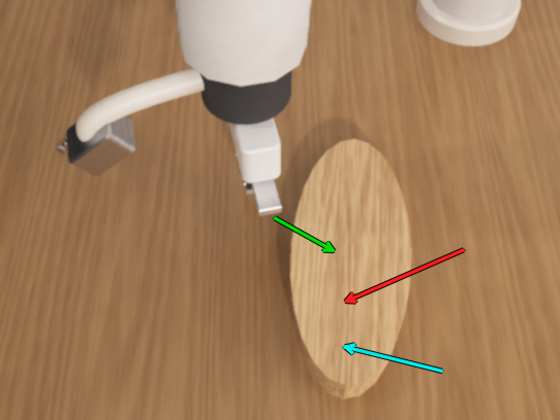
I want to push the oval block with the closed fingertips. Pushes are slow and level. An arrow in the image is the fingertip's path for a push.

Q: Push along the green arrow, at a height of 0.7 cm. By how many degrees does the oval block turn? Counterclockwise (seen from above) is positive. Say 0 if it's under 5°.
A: 0
